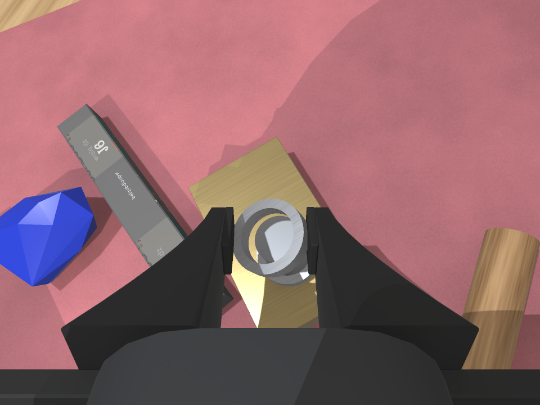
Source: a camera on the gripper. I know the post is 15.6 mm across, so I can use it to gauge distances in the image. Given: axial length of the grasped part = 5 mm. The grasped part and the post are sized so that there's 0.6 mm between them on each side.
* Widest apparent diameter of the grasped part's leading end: 76 px
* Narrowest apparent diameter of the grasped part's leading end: 67 px
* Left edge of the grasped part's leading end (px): (239, 243)
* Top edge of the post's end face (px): (278, 215)
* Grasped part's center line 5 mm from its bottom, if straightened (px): (270, 235)
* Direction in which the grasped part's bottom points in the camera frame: [0.39, 0.33, 0.86]
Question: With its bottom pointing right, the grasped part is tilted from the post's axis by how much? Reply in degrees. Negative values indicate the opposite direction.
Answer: 12
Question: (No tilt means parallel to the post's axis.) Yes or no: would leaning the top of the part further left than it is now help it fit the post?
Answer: no
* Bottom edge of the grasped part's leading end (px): (273, 277)
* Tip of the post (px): (278, 238)
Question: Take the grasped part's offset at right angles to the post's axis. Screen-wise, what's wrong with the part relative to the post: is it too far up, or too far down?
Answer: It's too far down on the screen.
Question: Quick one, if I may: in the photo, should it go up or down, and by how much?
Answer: Up, 2.6 mm
